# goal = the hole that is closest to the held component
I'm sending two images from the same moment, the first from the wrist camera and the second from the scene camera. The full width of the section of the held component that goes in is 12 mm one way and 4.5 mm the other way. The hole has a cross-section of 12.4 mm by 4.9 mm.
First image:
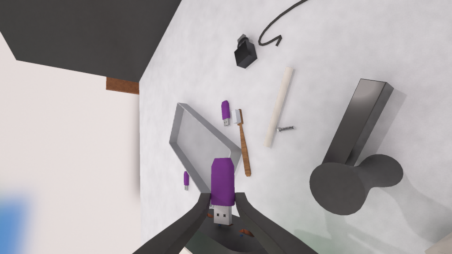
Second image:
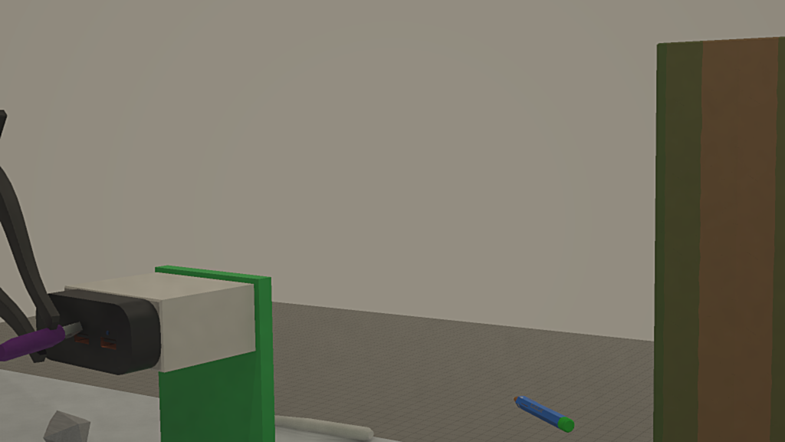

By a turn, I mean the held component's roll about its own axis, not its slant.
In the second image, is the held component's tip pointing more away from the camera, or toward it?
Away
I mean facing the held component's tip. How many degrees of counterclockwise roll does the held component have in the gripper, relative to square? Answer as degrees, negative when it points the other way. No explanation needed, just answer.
29
